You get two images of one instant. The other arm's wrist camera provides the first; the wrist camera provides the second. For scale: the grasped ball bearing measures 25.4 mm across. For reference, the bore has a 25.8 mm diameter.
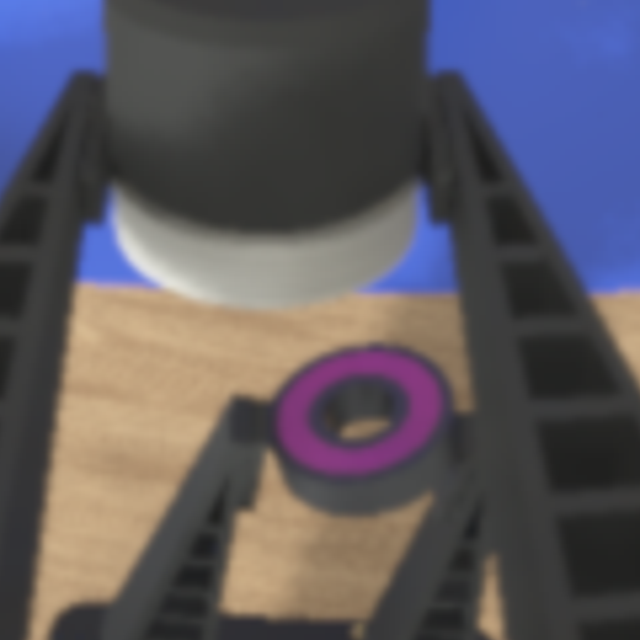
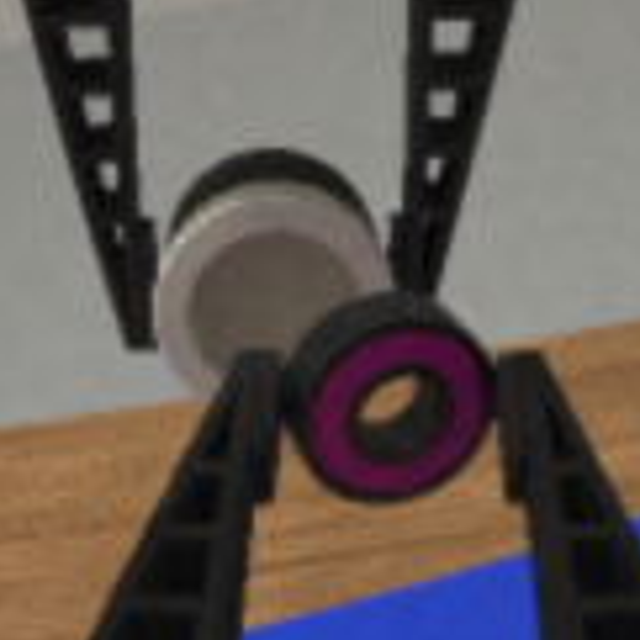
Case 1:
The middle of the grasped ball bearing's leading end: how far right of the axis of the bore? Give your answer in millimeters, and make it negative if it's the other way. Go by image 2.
12
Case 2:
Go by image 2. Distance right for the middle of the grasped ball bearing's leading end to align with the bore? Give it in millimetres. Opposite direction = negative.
-12
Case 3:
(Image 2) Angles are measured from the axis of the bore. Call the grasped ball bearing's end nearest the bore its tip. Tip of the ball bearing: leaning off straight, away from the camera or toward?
Toward
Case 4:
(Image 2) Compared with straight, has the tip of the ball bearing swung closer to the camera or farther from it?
closer
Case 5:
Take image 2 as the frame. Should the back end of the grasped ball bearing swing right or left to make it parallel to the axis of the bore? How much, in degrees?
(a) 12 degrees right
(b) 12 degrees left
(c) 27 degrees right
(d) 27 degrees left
b
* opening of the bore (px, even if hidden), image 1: x=266, y=218
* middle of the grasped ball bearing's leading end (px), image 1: x=358, y=410
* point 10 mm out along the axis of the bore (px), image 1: x=266, y=284
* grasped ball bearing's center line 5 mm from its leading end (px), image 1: x=365, y=434
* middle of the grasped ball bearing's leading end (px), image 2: x=379, y=386
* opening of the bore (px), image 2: x=275, y=315
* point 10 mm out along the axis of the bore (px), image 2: x=277, y=341
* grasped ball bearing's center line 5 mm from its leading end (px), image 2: x=393, y=405
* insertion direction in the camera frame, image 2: [-0.13, -0.30, 0.95]
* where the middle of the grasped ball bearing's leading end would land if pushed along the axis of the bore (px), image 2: x=358, y=302
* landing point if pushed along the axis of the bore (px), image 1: x=369, y=225
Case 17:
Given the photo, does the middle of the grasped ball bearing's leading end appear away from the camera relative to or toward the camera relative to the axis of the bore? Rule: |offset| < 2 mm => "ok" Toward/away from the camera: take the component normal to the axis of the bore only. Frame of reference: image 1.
ok
